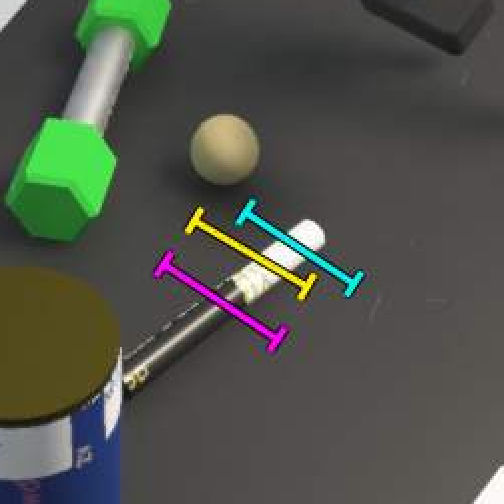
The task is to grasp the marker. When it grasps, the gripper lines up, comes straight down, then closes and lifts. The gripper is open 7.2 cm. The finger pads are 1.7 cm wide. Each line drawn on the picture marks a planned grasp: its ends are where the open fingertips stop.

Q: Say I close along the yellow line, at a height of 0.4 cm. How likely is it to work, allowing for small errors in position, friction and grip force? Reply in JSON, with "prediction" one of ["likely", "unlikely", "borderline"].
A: {"prediction": "likely"}
